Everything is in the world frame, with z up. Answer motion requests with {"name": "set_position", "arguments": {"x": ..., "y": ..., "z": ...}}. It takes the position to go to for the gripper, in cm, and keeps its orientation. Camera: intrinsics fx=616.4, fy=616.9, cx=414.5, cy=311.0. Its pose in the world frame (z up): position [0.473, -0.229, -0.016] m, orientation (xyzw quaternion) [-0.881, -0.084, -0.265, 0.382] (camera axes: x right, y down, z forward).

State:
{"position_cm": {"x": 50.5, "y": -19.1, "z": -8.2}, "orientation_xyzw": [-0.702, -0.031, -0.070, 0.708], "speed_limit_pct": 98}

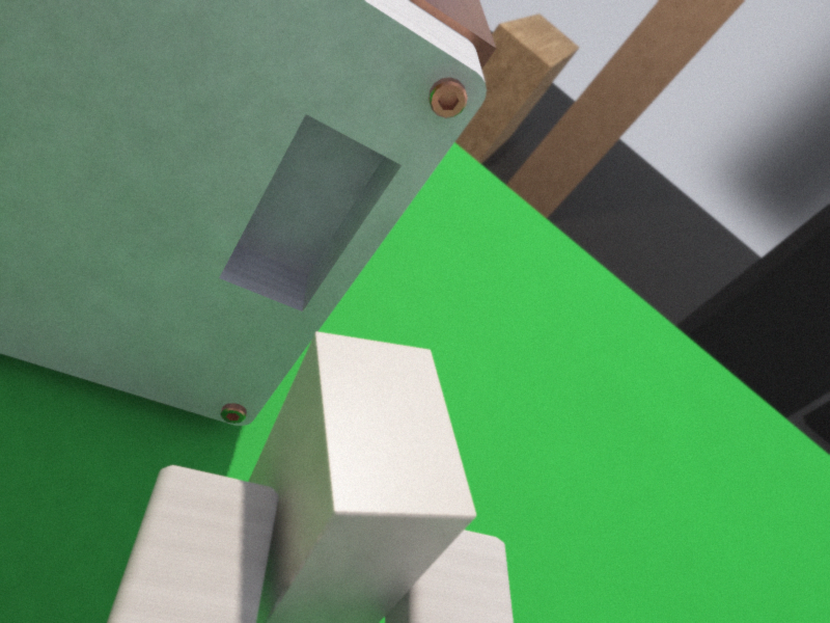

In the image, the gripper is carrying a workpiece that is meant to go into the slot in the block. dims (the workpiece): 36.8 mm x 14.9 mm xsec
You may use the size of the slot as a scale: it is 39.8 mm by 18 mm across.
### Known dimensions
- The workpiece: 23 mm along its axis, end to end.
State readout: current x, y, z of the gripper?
{"x": 50.5, "y": -19.1, "z": -8.2}
